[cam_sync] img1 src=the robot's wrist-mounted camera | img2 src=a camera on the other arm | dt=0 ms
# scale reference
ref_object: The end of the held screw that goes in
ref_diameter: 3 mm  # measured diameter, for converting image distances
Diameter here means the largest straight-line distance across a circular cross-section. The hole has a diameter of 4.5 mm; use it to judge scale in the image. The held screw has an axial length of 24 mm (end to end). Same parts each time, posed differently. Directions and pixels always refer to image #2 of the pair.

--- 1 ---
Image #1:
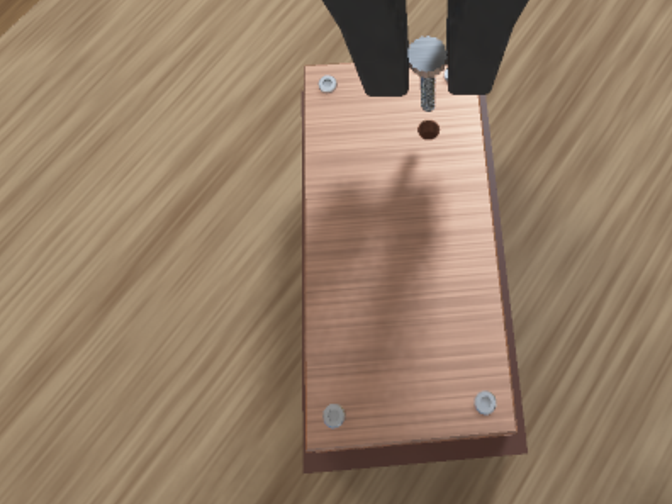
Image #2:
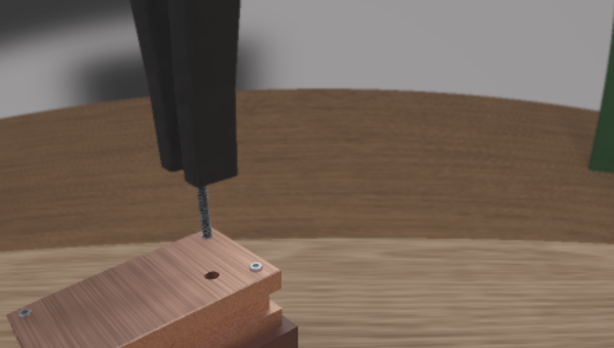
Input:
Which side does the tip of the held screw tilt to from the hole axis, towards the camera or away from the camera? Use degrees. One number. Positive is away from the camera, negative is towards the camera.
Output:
0
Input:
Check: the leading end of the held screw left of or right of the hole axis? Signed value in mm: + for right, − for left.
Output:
0.0
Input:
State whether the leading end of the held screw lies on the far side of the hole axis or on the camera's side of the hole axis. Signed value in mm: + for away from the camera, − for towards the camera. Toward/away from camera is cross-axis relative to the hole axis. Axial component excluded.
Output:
0.0
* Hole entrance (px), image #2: (211, 275)

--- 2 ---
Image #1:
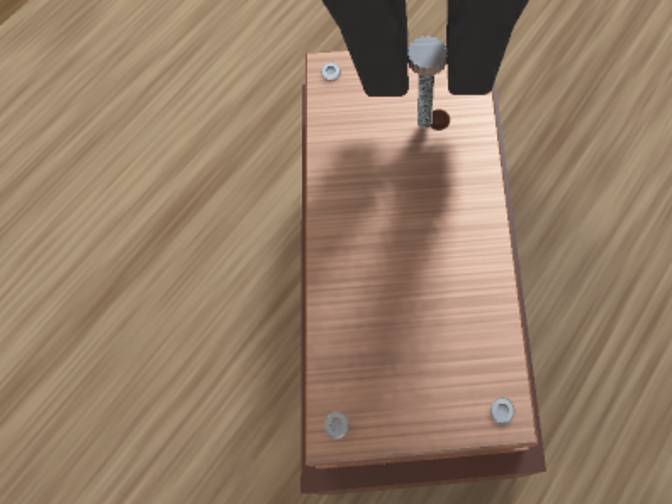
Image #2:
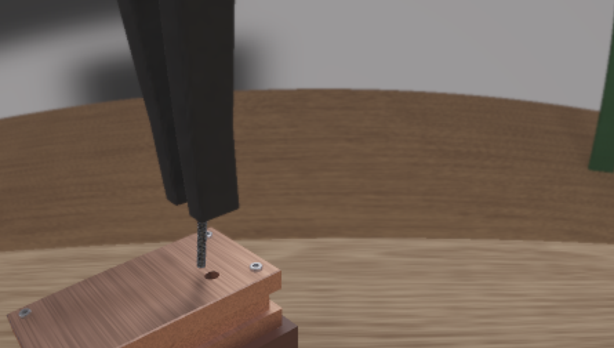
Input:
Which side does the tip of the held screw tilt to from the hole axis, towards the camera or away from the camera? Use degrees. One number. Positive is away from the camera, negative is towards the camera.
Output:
-2
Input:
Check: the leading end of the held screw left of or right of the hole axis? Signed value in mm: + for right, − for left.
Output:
-2.9
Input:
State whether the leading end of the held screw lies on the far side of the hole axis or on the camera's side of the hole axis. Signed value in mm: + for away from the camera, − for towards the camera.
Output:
+1.8
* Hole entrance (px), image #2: (211, 275)

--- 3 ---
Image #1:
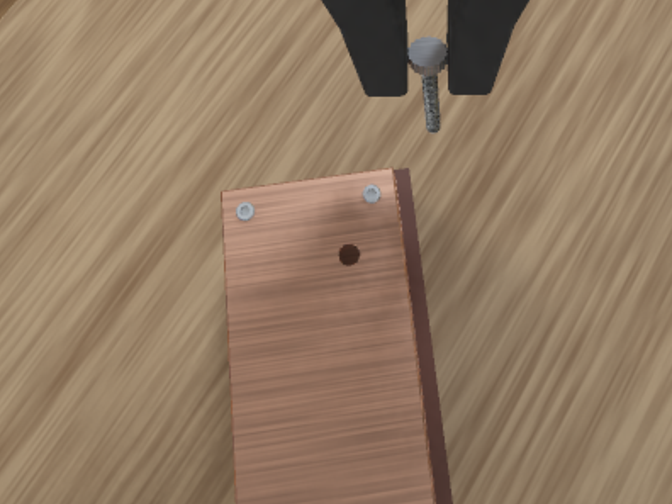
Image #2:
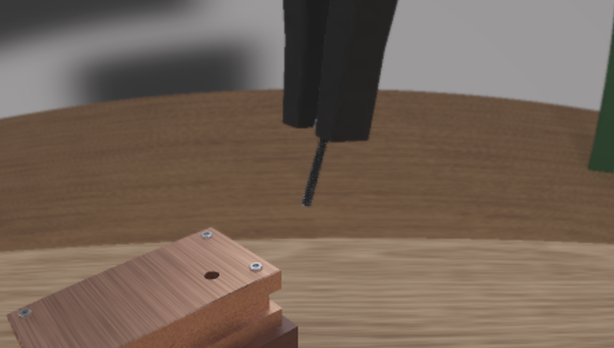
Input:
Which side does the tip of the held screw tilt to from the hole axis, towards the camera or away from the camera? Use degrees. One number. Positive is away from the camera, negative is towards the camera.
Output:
-13
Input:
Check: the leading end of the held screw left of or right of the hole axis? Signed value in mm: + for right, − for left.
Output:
+28.4
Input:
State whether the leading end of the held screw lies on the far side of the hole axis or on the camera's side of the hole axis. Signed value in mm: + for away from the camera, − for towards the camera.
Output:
-5.6
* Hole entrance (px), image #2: (211, 275)
